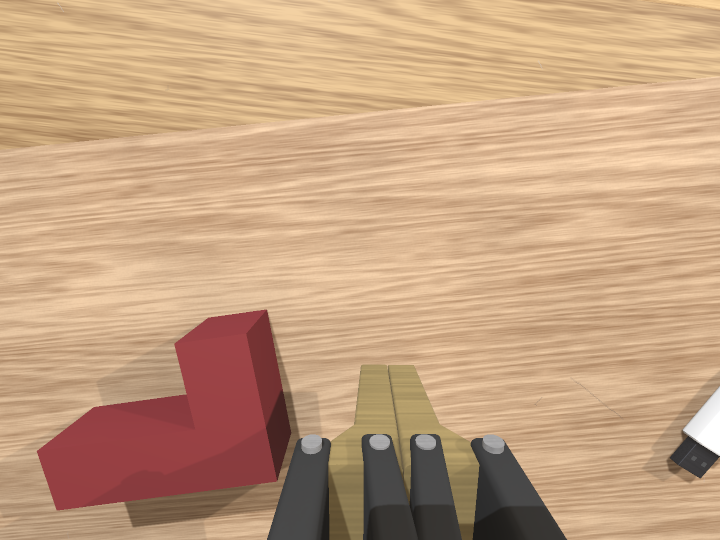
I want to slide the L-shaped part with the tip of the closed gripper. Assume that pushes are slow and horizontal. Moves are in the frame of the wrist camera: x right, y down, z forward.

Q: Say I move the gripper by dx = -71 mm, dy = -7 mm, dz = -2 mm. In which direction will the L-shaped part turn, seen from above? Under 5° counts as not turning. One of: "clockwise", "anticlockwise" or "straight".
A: anticlockwise

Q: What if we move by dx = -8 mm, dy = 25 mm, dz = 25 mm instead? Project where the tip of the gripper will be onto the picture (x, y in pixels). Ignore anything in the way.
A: (362, 436)
